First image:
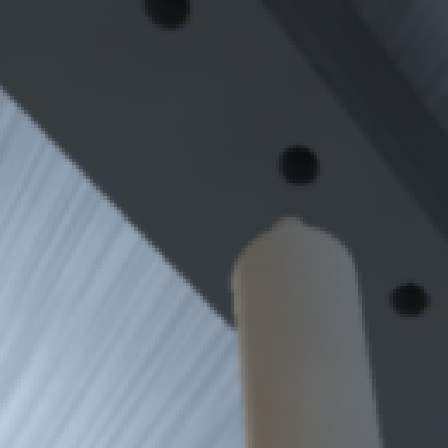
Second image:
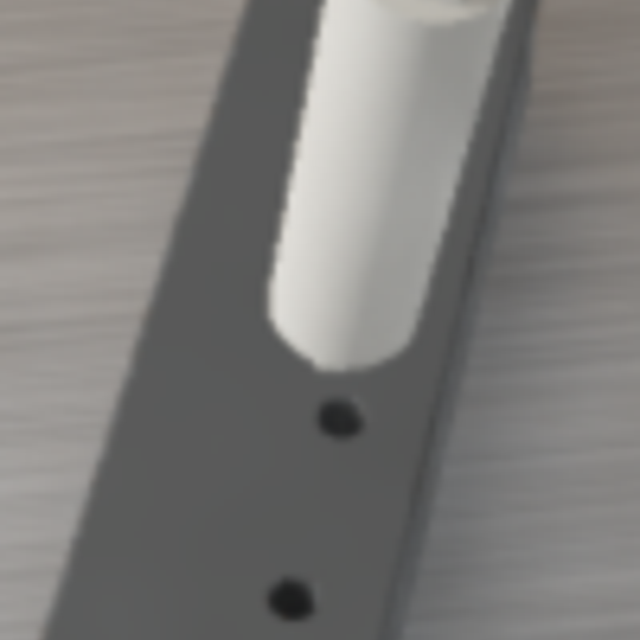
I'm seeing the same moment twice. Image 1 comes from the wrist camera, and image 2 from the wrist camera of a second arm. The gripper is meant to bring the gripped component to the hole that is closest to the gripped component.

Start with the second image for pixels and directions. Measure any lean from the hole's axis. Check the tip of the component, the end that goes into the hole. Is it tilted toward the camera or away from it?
Away from it
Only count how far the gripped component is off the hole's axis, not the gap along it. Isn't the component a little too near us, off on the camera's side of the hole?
Yes
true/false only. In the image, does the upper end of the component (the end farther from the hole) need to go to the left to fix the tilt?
true
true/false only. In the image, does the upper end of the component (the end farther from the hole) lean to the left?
false
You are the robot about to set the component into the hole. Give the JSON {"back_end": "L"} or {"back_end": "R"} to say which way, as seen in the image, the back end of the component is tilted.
{"back_end": "R"}
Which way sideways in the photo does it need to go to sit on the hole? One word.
right
